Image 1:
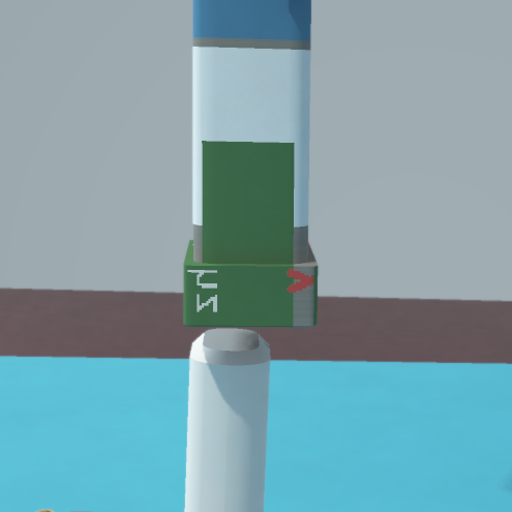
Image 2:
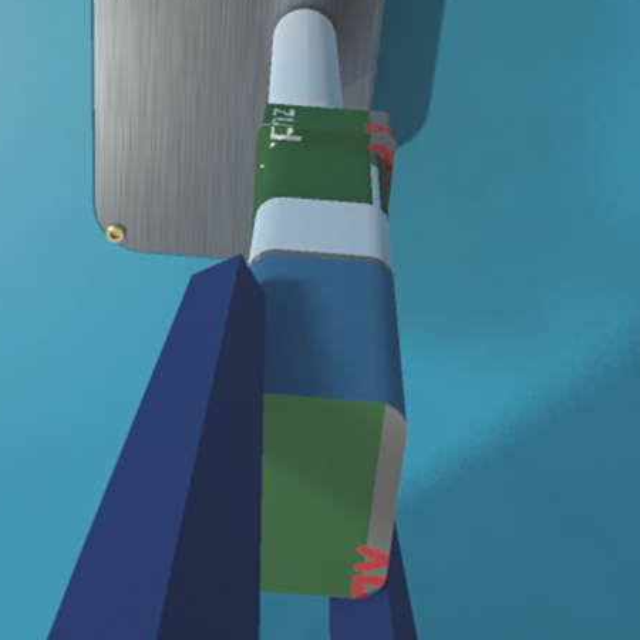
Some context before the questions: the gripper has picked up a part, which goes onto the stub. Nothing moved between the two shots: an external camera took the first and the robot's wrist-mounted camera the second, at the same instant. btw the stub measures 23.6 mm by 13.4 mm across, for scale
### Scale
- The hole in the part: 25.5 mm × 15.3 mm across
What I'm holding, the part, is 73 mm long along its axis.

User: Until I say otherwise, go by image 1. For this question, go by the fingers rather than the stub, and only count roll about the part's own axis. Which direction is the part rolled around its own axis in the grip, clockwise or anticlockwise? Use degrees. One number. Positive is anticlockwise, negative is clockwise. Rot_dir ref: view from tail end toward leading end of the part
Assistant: -30.2
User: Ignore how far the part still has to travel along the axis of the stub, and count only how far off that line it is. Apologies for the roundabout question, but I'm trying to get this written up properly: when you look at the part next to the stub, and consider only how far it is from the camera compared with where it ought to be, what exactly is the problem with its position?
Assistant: It's too close to the camera
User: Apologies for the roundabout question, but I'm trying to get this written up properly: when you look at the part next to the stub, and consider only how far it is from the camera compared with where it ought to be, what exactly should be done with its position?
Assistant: Move it farther from the camera
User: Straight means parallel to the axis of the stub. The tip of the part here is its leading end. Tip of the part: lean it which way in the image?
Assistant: Left
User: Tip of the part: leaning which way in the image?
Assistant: Right
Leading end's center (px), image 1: [249, 309]
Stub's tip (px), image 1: [231, 339]
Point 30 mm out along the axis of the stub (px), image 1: [238, 164]
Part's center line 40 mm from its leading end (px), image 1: [251, 70]
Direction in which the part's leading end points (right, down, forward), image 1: [-0.03, 0.98, 0.17]
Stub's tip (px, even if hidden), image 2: [303, 167]
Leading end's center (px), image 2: [320, 194]
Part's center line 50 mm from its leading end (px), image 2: [313, 373]
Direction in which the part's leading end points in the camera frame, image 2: [0.04, -0.46, 0.89]
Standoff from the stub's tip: 5.7 mm
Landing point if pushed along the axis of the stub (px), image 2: [319, 180]
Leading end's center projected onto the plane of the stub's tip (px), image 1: [248, 342]
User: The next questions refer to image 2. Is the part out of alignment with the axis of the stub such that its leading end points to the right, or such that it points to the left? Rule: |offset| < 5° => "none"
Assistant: none
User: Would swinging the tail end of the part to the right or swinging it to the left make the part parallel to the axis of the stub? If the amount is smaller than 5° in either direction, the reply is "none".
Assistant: none
